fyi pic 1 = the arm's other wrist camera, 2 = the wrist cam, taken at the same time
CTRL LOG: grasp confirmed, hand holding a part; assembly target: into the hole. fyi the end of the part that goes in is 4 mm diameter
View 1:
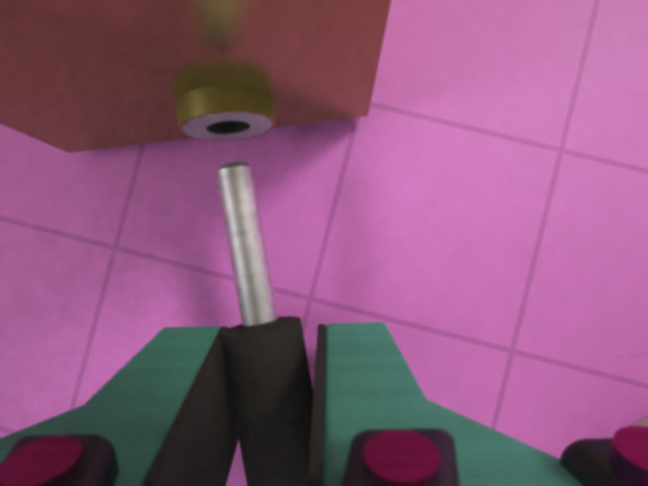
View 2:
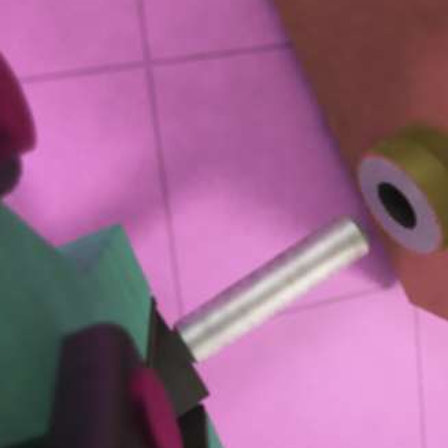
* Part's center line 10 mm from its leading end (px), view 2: [260, 294]
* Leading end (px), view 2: [358, 229]
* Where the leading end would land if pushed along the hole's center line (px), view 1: [228, 127]
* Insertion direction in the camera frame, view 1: [-0.12, -0.99, 0.04]
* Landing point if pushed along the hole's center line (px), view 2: [395, 205]
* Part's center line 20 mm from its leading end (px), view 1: [263, 343]
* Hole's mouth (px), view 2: [396, 205]
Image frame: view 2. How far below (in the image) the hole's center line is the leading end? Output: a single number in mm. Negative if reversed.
0
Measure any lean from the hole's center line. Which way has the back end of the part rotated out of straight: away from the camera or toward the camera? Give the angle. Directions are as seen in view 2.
Away from the camera, 6°
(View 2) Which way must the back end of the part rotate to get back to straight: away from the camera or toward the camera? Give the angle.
Toward the camera, 6°
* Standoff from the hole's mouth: 4 mm
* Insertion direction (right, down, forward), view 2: [0.84, -0.51, 0.16]
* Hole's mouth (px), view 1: [228, 127]
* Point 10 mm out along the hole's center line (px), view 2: [302, 267]
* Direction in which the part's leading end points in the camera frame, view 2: [0.84, -0.54, 0.07]
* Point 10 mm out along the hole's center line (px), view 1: [238, 218]
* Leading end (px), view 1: [232, 164]
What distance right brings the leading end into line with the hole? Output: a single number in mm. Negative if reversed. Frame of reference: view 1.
0
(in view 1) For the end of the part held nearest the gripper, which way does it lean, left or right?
right
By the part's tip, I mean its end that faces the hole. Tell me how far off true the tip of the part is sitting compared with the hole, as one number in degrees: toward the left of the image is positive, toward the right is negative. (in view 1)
4°
